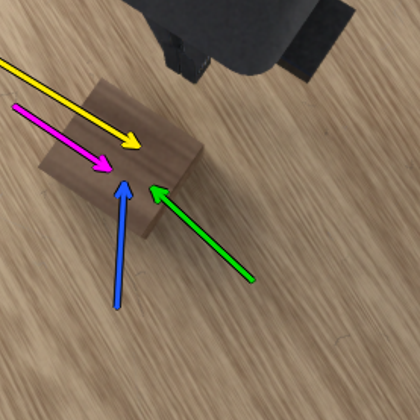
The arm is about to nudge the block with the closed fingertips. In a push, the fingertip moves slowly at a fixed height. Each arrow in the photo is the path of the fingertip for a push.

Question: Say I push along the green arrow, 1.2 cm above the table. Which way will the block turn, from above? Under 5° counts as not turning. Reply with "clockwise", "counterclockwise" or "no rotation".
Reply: no rotation
